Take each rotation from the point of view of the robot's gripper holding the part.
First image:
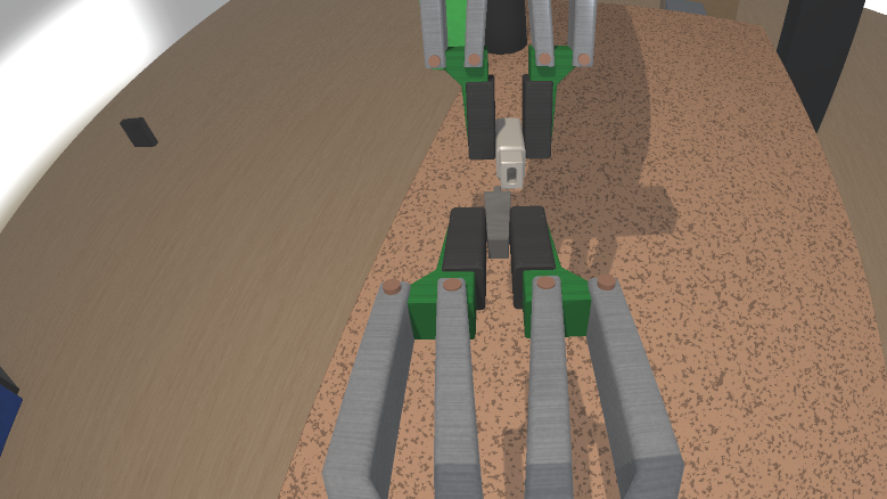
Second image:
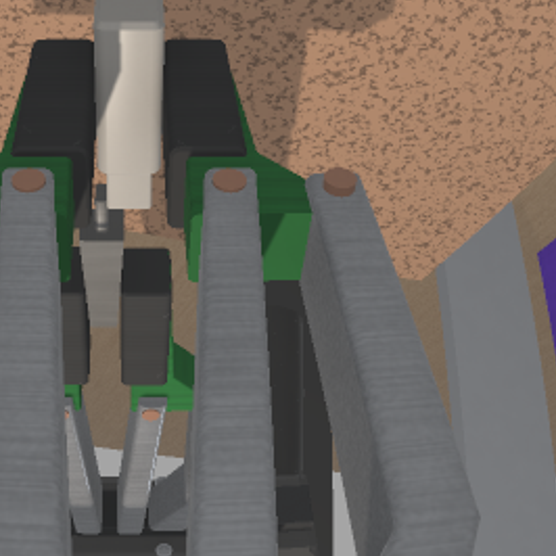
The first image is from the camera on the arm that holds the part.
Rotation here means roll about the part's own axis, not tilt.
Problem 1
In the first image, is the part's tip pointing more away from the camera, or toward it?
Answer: away
